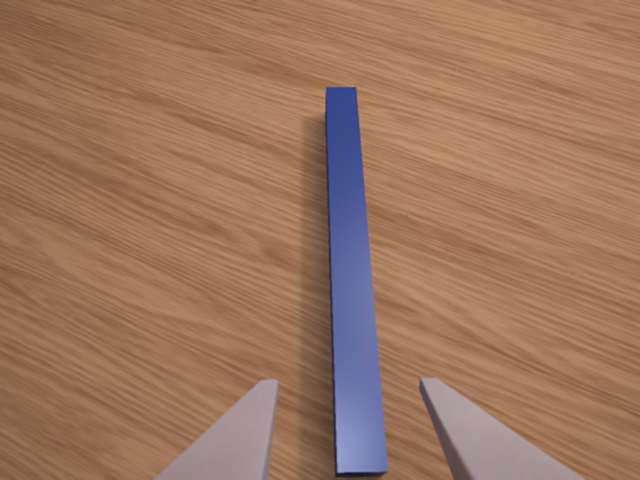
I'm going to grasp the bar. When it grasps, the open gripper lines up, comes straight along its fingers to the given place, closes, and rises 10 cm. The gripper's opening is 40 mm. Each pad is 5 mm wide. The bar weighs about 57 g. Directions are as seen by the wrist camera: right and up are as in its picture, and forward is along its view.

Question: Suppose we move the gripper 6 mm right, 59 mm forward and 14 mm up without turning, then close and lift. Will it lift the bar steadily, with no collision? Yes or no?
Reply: Yes

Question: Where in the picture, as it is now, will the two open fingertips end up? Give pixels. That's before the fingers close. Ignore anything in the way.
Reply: [305, 306] and [402, 305]
